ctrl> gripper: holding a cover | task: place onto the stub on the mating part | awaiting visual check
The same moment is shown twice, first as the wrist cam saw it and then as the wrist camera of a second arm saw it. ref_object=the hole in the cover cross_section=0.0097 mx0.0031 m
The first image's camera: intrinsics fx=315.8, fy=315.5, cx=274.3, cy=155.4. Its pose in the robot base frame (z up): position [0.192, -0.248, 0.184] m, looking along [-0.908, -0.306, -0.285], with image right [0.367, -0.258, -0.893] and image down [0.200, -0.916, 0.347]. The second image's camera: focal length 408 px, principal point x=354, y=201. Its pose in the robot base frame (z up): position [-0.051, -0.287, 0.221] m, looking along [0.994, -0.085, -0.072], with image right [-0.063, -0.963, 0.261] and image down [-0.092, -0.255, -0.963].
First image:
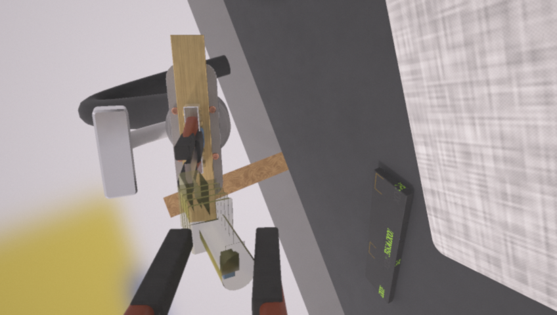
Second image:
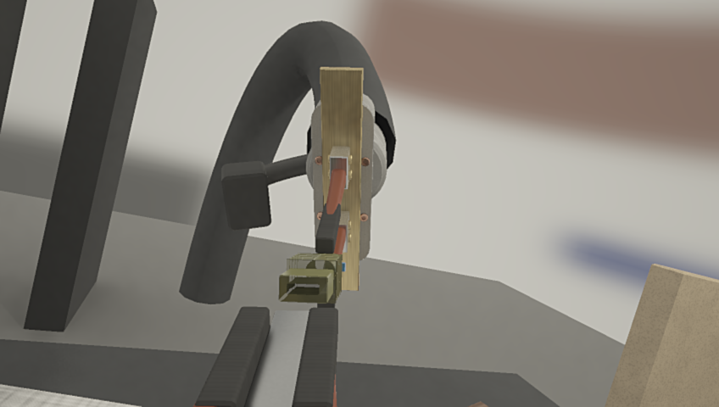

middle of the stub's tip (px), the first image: x=188, y=173
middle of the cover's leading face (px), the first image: x=190, y=187
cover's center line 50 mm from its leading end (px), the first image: x=233, y=263
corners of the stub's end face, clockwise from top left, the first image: x=184, y=164, x=190, y=163, x=192, y=183, x=186, y=183
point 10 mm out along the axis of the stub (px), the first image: x=186, y=181
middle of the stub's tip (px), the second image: x=293, y=315
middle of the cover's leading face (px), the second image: x=302, y=289
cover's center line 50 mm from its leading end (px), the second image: x=327, y=264
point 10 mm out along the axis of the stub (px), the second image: x=298, y=294
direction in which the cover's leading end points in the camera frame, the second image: [-0.08, -0.01, -1.00]
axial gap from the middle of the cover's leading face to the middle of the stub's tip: 16.7 mm
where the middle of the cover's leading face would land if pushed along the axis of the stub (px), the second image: x=295, y=322
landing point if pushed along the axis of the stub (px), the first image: x=193, y=174
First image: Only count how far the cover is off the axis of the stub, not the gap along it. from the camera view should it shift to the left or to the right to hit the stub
to the left
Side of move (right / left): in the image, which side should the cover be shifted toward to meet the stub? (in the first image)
Left
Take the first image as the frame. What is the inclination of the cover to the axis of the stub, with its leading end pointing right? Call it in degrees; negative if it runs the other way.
-18
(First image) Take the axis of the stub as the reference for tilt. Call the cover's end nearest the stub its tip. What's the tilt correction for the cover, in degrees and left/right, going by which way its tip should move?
18° right
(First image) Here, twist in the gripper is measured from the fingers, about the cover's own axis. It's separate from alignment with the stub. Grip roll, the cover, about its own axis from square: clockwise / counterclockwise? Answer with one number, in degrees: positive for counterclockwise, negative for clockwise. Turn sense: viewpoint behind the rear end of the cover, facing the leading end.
-2
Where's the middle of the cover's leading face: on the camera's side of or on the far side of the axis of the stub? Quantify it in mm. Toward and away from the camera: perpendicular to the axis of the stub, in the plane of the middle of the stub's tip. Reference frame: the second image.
far side, 1.9 mm
